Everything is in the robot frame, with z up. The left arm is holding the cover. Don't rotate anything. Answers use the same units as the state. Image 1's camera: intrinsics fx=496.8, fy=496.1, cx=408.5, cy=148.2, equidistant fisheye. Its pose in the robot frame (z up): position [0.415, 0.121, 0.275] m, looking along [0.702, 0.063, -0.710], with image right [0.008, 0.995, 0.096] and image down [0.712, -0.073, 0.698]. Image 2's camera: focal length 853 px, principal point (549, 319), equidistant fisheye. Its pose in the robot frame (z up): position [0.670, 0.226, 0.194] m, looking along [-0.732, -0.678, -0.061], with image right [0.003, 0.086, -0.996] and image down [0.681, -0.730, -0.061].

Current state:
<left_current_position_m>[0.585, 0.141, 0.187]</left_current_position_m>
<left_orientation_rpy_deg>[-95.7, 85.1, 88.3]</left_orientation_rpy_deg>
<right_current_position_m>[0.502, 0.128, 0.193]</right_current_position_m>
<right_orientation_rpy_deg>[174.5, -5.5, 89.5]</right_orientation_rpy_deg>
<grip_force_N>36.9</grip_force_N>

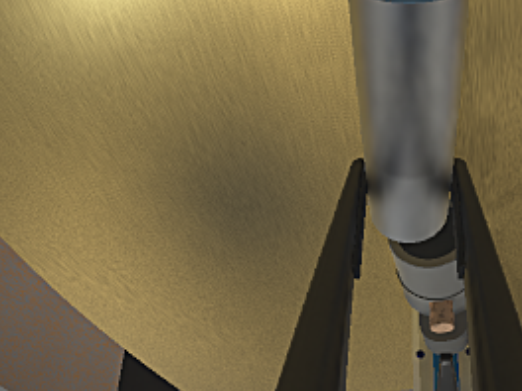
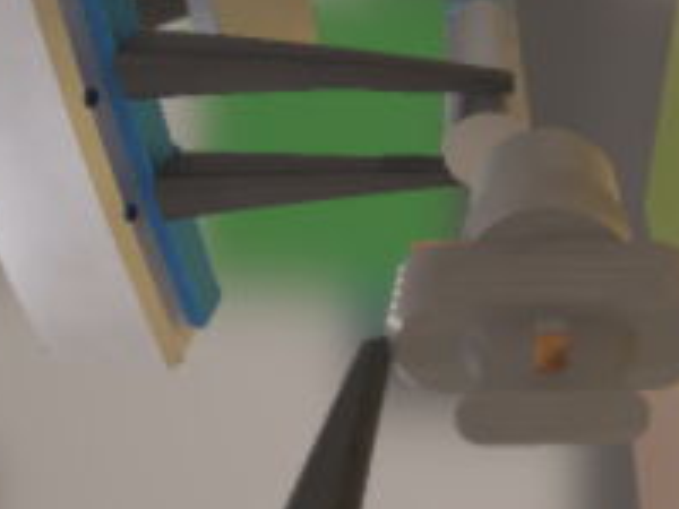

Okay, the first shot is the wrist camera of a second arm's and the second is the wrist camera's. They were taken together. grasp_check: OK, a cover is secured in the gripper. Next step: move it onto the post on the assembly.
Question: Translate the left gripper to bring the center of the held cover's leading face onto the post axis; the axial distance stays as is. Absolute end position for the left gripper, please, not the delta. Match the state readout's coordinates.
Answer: [0.586, 0.133, 0.196]
